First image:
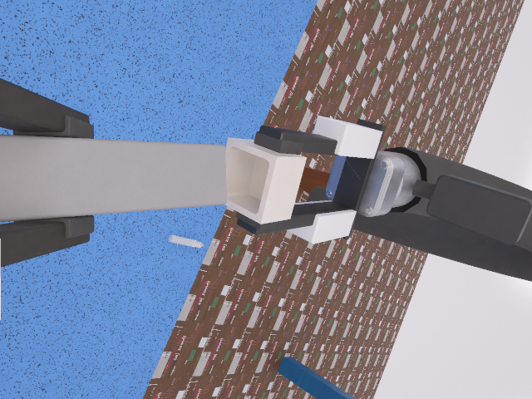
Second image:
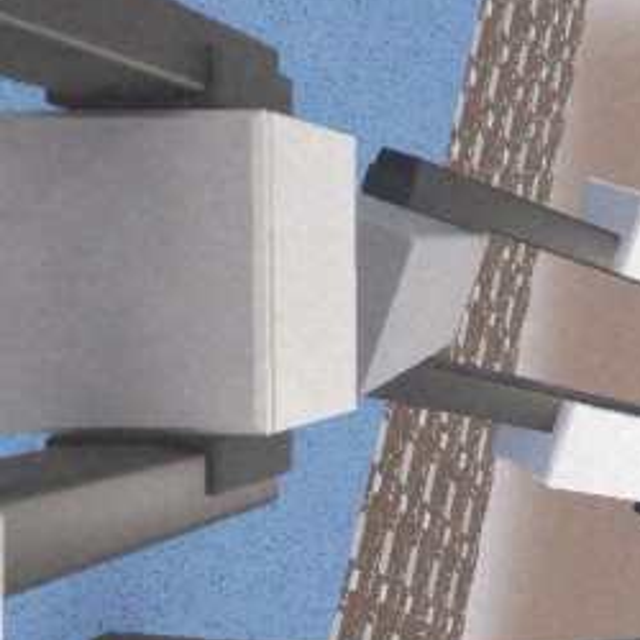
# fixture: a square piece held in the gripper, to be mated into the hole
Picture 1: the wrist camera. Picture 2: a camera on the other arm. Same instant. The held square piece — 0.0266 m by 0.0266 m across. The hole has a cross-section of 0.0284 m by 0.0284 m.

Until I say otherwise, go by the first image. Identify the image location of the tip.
[209, 175]
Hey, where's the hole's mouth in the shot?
[243, 179]
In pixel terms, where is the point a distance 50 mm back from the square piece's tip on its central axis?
[98, 177]
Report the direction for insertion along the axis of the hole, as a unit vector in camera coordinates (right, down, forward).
[0.65, -0.06, 0.76]
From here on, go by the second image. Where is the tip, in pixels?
[297, 292]
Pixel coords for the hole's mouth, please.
[219, 273]
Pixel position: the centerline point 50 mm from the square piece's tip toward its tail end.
[374, 277]
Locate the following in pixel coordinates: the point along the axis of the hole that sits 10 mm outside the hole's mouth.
[256, 273]
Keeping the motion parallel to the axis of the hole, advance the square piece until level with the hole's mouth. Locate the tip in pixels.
[217, 294]
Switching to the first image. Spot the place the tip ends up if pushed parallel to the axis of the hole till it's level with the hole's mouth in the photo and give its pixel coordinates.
[244, 174]
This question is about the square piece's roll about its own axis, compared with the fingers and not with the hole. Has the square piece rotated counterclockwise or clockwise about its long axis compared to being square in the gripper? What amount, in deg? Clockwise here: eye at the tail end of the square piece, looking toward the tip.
0°
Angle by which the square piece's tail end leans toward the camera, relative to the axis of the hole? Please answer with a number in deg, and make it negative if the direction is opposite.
-8
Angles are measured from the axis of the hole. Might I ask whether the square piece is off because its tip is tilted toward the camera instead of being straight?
Yes
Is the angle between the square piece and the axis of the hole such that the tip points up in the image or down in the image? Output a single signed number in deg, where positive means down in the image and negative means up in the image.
0
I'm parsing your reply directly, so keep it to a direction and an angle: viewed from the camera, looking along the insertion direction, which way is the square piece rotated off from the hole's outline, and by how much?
counterclockwise 20°
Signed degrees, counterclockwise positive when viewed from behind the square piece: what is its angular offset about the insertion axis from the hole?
+20
